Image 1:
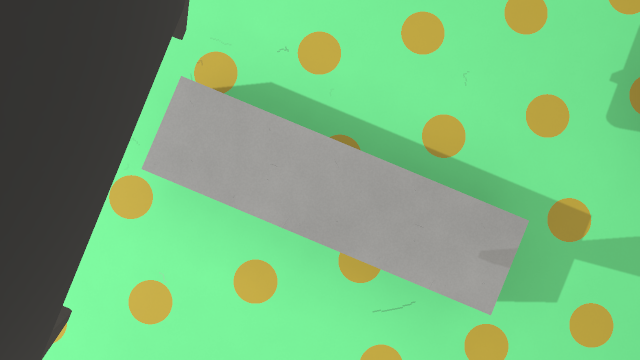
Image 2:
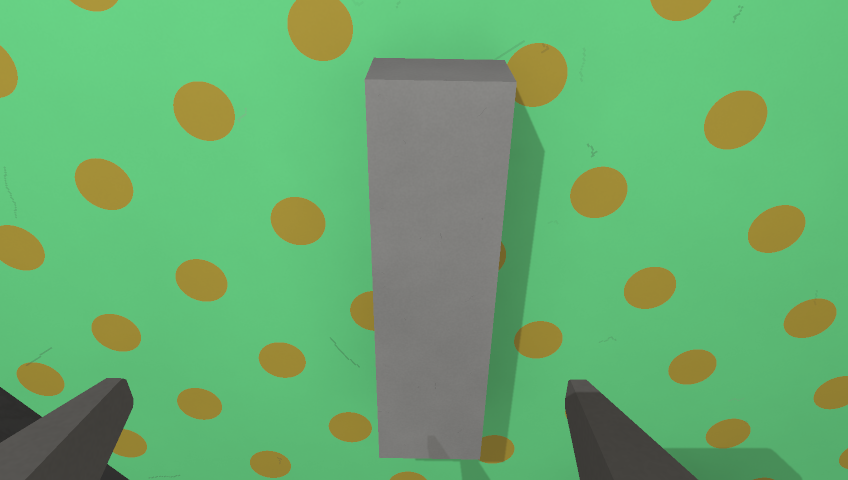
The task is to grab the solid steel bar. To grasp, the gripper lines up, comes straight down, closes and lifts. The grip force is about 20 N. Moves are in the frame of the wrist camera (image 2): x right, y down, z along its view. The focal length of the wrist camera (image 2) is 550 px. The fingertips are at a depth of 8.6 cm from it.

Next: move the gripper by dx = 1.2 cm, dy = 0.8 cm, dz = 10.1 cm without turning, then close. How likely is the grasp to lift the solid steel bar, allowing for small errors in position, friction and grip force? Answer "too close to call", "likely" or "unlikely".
unlikely

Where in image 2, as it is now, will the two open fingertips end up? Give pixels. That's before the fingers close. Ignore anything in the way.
(324, 331) and (524, 331)
